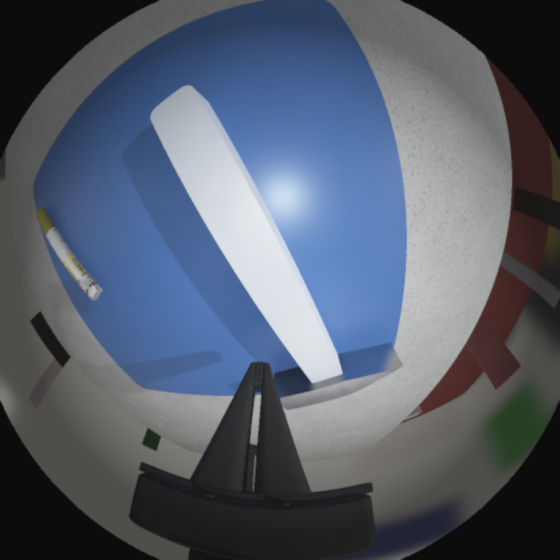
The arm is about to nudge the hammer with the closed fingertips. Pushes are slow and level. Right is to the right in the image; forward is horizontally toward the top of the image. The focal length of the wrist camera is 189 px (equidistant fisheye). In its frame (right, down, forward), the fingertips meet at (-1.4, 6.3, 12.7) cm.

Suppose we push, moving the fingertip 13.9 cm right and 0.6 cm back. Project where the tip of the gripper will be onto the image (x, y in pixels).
(419, 356)

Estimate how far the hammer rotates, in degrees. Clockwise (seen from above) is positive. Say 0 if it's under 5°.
0

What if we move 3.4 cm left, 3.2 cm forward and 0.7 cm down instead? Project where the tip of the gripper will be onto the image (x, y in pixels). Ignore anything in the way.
(208, 326)
